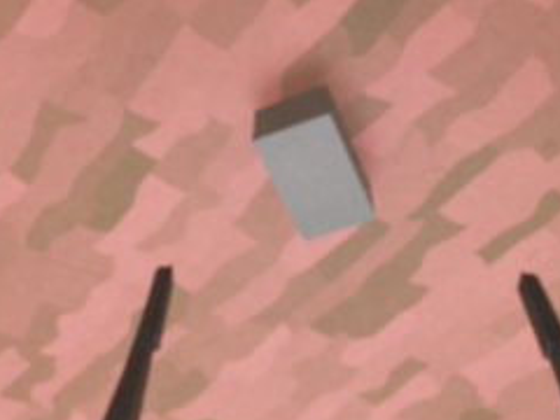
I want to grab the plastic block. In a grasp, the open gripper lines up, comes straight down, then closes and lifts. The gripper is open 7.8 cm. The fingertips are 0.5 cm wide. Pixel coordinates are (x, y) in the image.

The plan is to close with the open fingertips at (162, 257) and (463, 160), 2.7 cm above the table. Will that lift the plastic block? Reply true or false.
false
